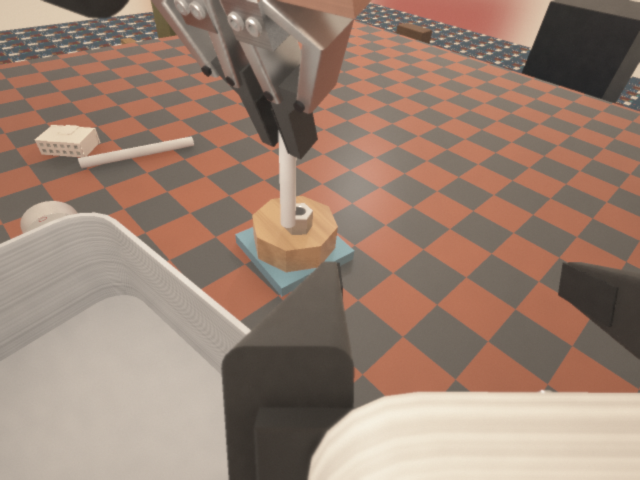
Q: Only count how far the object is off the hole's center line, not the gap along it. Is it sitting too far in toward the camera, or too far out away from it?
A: Too far in toward the camera
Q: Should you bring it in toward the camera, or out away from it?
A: Out away from it
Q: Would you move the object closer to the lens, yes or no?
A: No
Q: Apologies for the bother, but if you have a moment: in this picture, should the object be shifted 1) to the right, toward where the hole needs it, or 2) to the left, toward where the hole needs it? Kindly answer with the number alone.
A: 1
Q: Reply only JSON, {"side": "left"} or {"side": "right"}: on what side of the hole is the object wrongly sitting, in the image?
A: {"side": "left"}
